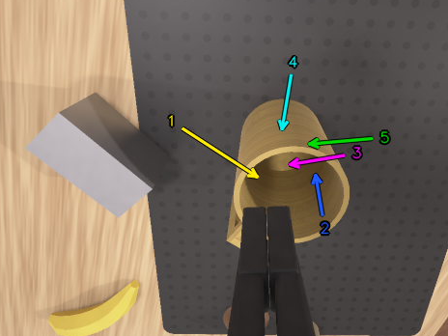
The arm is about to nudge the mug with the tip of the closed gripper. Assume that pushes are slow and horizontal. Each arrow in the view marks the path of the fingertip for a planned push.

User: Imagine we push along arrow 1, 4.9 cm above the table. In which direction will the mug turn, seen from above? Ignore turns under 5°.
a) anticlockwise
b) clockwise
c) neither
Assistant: a
